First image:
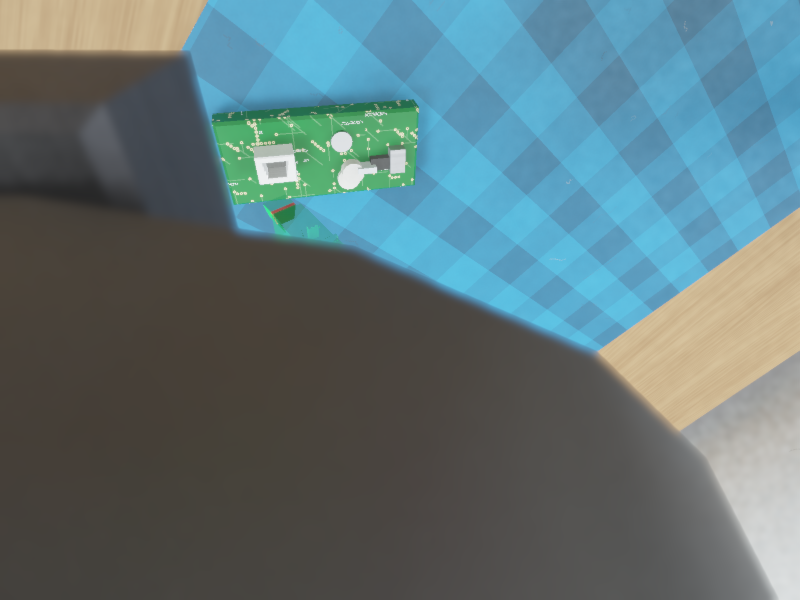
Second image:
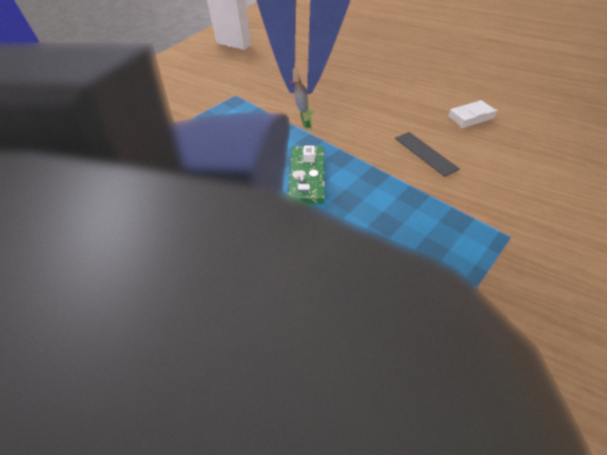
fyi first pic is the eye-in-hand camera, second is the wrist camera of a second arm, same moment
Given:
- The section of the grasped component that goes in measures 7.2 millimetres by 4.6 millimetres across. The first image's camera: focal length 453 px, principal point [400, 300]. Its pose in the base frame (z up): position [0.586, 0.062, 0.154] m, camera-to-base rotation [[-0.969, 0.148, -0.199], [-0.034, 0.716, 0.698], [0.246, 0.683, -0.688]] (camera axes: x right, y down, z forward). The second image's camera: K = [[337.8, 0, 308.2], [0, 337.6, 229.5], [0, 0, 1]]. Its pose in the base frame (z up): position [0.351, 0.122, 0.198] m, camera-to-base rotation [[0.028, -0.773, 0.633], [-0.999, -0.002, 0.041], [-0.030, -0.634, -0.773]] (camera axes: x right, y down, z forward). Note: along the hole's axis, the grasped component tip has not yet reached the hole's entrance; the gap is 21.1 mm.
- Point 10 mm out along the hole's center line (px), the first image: [278, 186]

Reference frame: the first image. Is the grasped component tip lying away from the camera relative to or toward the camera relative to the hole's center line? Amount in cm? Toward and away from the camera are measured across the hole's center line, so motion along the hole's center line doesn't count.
Toward, 0.04 cm
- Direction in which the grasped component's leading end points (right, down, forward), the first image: [-0.63, -0.61, 0.47]
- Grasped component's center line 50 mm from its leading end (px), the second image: [299, 88]

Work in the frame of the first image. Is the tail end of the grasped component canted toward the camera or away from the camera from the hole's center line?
Away

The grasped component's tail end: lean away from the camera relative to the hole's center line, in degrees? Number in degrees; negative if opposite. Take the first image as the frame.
4.3
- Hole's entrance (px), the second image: [308, 149]
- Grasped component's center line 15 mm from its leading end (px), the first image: [303, 233]

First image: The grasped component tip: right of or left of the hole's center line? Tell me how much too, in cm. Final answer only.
Left, 0.16 cm

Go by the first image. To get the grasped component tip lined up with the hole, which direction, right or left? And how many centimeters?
Right, 0.16 cm
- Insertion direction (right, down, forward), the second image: [0.03, 0.63, 0.77]

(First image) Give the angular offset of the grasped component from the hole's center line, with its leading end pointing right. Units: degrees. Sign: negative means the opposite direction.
-25.8

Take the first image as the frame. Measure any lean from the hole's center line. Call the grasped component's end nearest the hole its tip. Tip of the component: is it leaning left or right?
Left.
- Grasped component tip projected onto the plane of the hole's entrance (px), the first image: [271, 169]
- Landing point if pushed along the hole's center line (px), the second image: [309, 148]
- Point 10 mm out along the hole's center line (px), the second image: [308, 140]
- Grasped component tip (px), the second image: [308, 127]

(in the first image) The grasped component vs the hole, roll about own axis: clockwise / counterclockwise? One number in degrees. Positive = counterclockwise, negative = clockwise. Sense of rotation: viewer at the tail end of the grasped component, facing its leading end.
1.2
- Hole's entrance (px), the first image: [276, 170]
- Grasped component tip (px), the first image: [275, 205]
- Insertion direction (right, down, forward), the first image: [-0.25, -0.68, 0.69]

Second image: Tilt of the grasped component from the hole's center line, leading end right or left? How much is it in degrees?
Right, 6.4 deg

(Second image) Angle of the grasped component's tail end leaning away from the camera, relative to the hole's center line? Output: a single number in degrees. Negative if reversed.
-25.4

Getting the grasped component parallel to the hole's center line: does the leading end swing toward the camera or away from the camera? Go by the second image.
Toward
